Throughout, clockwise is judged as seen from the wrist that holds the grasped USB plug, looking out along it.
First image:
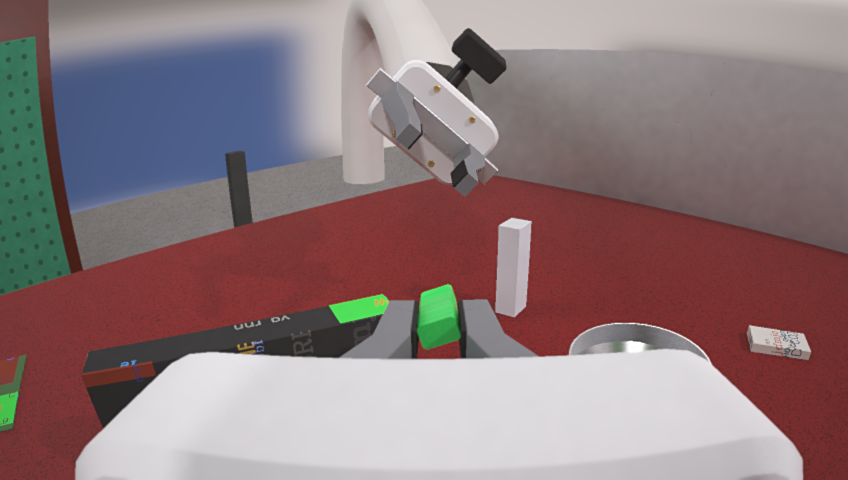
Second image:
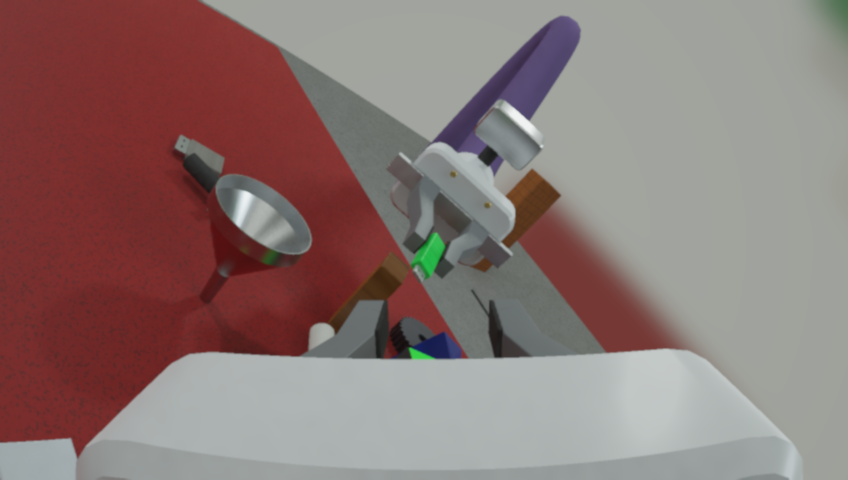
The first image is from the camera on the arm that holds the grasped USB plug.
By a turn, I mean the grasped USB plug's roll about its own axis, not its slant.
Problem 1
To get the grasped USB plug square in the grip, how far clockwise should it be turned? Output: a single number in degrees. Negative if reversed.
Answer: 18
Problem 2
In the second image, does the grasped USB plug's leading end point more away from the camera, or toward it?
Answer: toward
